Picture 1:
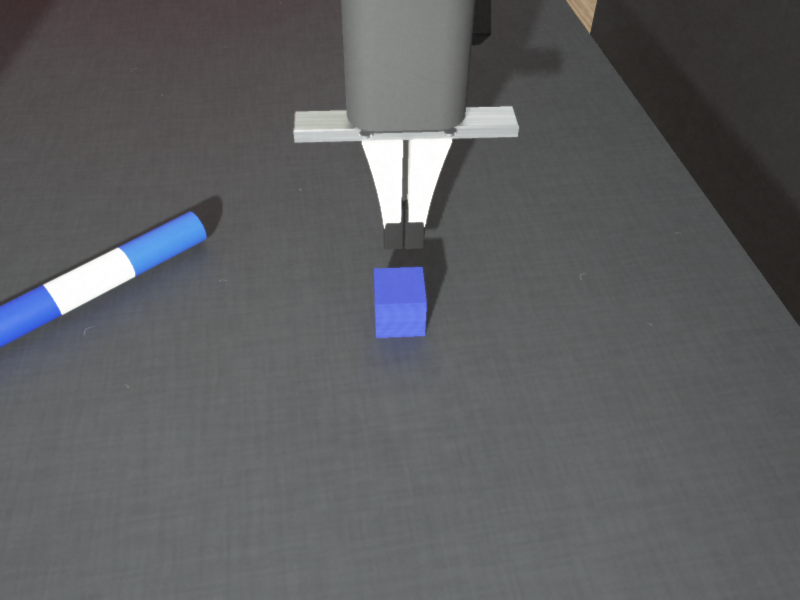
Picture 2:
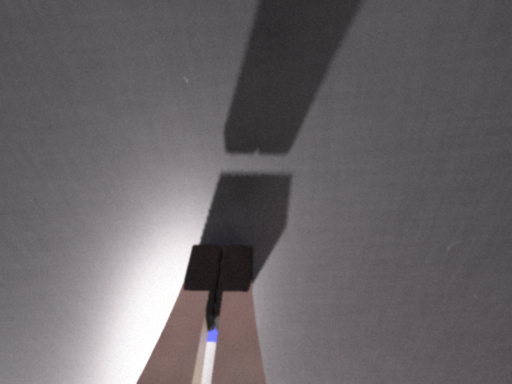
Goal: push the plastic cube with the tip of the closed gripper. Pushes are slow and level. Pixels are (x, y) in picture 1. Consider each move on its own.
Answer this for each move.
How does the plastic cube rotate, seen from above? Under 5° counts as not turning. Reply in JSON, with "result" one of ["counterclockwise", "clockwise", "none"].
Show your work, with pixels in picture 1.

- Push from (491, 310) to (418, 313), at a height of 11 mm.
Center of mass: (399, 302)
Looking along the push, its line passes 7 mm left of the center of mass.
Pushing on the left turns it clockwise.
Answer: {"result": "clockwise"}

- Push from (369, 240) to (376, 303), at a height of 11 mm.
Center of mass: (399, 302)
Looking along the push, its line passes 10 mm right of the center of mass.
Pushing on the right turns it counterclockwise.
Answer: {"result": "counterclockwise"}

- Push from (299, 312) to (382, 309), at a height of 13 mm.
Center of mass: (399, 302)
Looking along the push, its line passes 6 mm right of the center of mass.
Pushing on the right turns it counterclockwise.
Answer: {"result": "counterclockwise"}
